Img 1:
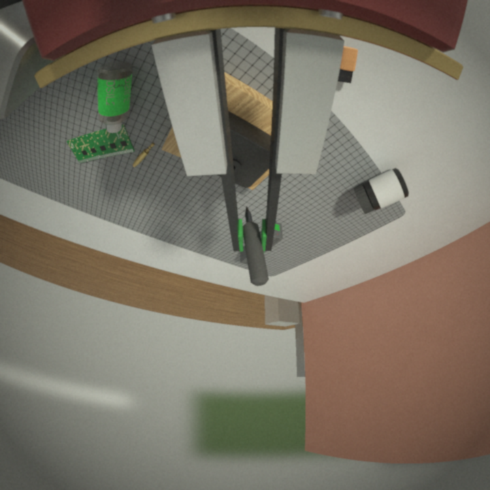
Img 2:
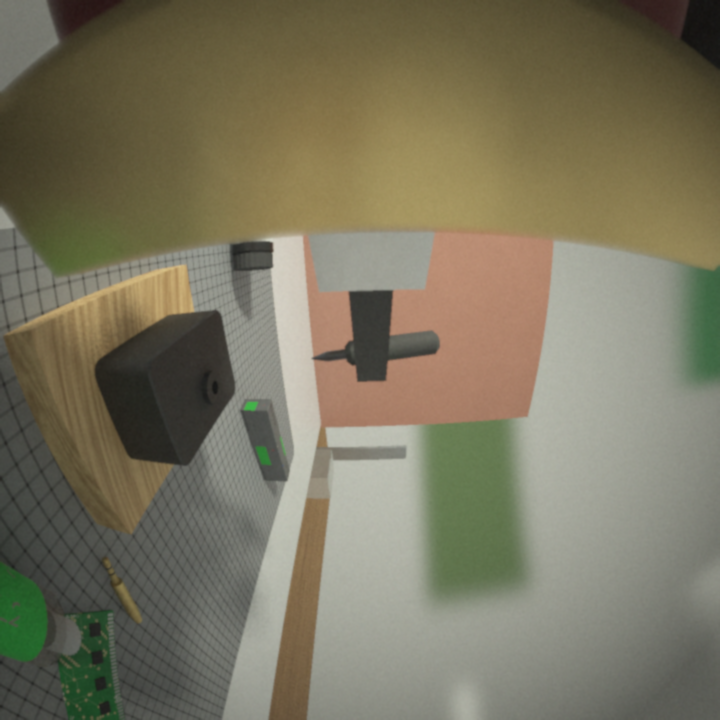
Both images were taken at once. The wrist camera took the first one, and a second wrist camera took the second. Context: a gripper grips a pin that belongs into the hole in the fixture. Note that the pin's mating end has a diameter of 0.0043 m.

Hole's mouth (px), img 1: (231, 167)
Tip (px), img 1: (246, 206)
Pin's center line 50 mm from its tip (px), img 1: (259, 279)
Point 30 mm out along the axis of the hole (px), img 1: (229, 195)
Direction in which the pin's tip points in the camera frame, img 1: [-0.14, -0.88, 0.46]
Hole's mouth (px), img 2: (215, 387)
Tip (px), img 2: (311, 358)
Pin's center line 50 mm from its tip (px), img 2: (430, 342)
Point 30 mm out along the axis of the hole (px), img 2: (282, 386)
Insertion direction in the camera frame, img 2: [-1.00, 0.03, 0.03]
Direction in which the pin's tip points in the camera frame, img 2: [-0.99, 0.14, -0.08]
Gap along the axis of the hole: 41.3 mm
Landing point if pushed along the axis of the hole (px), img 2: (218, 361)
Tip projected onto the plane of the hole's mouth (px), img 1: (246, 166)
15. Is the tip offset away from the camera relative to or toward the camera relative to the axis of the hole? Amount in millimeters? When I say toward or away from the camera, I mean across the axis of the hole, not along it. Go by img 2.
Away, 4.2 mm
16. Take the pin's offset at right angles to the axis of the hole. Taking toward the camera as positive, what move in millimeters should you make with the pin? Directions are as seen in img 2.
4.2 mm
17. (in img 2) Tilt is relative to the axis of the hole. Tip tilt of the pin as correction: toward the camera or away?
As correction, the tip should be tilted 6° away from the camera.
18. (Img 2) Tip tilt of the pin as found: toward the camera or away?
As found, the tip is tilted 6° toward the camera.
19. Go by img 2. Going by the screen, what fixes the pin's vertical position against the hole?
Bring it lower
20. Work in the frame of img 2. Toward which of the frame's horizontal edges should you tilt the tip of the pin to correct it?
Toward the top edge
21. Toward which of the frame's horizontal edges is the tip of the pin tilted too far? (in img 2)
Toward the bottom edge
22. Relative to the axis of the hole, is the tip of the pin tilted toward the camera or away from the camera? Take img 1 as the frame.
Toward
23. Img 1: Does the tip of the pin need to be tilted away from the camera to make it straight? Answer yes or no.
yes
